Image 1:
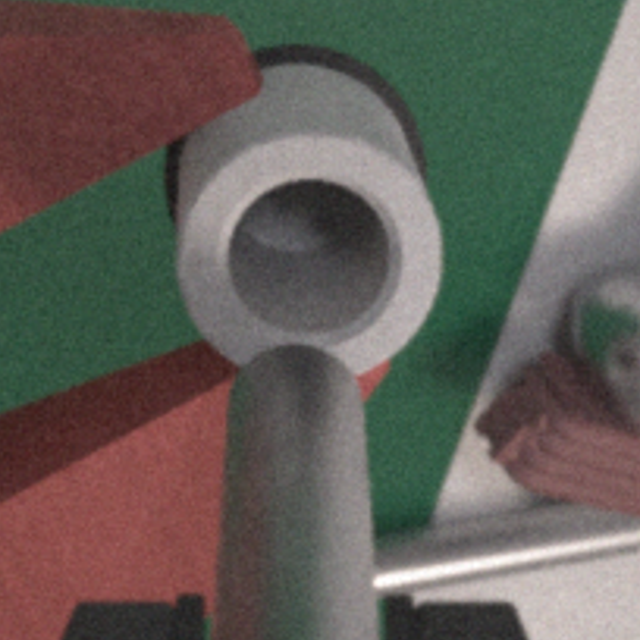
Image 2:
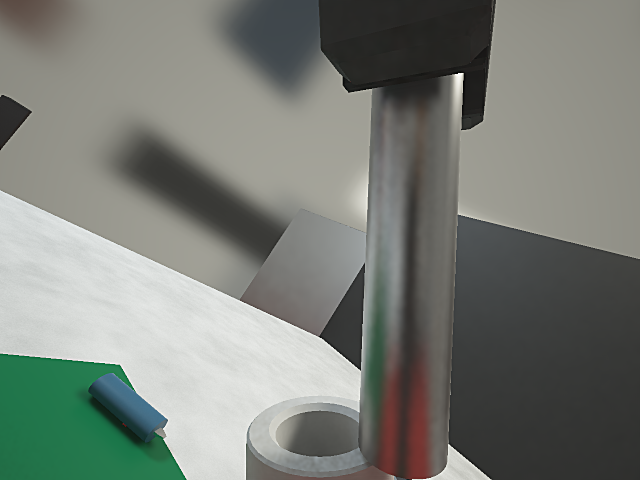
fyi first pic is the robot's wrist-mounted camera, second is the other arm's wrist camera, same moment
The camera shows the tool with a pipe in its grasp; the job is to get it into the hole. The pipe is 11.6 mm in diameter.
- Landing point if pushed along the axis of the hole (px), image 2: x=401, y=451
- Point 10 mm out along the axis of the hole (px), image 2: x=319, y=359
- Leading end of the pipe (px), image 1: x=294, y=406
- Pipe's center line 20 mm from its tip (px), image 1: x=294, y=512
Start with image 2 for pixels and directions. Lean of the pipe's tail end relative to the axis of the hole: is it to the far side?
No
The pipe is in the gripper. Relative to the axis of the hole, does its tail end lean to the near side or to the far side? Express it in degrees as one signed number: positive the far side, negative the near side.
-3
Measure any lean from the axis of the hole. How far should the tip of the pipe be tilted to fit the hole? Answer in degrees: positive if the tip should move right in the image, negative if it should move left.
+3°
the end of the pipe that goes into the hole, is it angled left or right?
left
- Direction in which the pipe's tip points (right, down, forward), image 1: [0.00, -0.36, 0.93]
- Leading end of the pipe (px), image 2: x=401, y=446
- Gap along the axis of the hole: 0.6 mm
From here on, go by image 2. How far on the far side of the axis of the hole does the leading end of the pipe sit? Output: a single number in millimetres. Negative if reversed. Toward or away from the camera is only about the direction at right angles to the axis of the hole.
-5.4
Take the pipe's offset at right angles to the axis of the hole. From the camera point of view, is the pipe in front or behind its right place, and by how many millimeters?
In front, 5.4 mm
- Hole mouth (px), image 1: x=309, y=260
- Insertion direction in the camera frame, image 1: [-0.04, -0.30, 0.95]
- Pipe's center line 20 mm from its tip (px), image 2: x=407, y=298
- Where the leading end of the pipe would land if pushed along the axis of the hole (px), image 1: x=294, y=404
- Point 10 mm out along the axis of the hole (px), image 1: x=315, y=296
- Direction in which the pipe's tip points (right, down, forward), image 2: [-0.04, 1.00, 0.01]
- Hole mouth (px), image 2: x=319, y=425
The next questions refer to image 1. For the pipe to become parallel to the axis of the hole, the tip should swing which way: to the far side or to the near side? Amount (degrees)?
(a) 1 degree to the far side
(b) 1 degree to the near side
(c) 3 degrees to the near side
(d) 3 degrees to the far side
d
